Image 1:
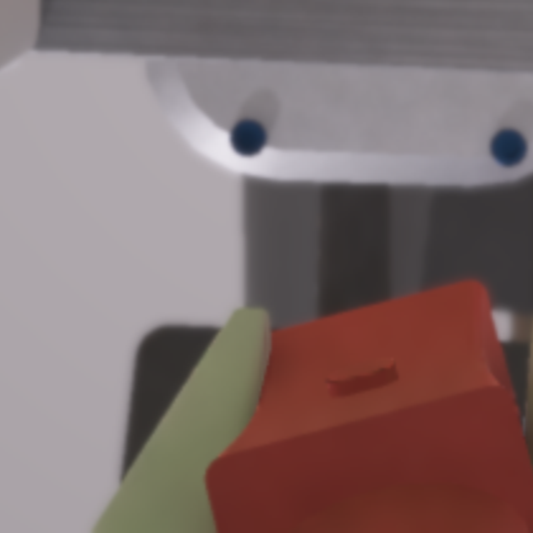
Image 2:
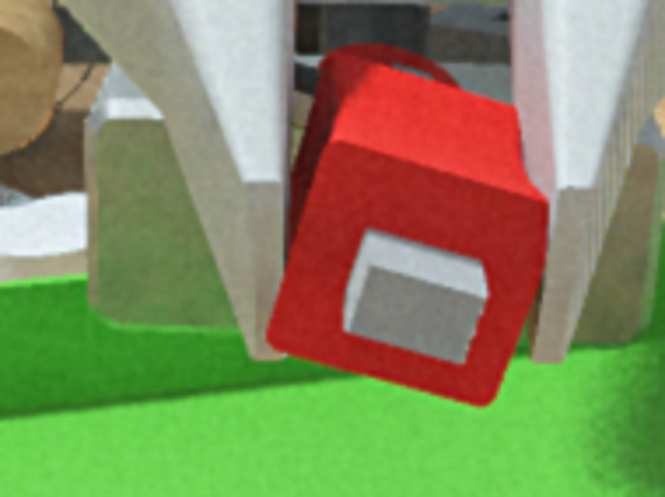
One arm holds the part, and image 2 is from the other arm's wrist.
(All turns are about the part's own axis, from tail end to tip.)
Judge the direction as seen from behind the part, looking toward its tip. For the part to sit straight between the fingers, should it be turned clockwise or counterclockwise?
clockwise
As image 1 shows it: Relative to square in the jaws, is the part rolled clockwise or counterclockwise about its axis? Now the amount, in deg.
16° counterclockwise
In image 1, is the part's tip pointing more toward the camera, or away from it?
away
